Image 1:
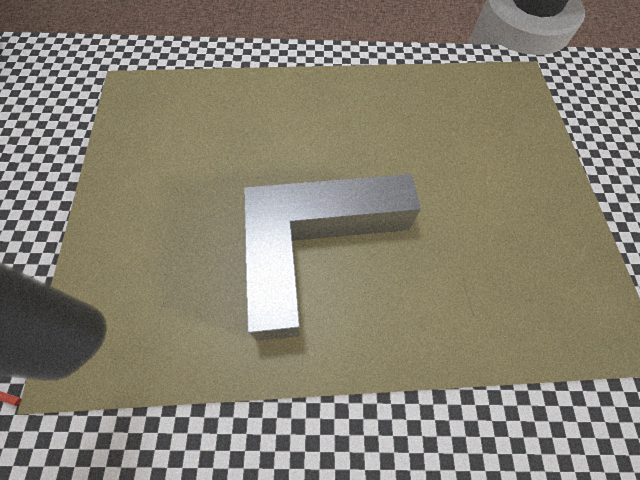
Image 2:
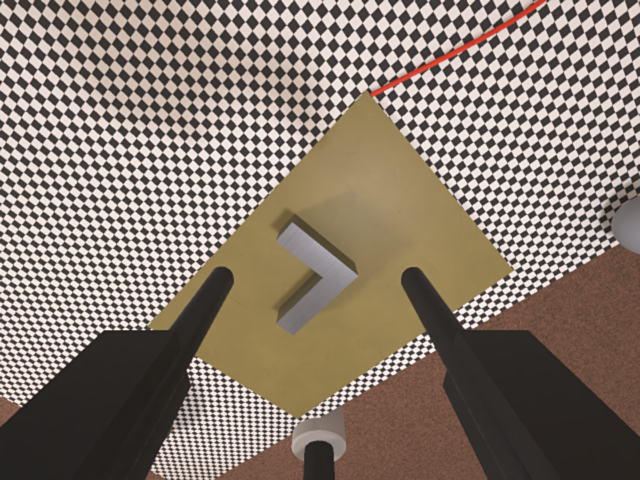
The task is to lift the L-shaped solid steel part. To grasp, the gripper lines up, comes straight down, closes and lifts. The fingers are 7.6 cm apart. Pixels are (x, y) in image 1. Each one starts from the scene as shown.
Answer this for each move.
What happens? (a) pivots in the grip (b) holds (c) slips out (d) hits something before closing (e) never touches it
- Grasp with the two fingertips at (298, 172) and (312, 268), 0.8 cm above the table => b
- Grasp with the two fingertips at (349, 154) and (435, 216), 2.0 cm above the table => c
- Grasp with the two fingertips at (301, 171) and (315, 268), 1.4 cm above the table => b
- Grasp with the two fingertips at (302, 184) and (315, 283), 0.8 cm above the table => b
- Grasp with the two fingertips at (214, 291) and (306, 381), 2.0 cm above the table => c
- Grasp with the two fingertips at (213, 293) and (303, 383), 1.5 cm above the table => c
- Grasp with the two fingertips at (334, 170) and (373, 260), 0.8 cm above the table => a
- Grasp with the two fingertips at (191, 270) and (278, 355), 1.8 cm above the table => c
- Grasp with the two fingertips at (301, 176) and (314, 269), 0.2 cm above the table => b
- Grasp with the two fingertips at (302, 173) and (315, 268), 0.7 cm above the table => b
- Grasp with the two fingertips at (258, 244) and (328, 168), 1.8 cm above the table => d
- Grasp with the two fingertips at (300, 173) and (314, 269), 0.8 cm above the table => b
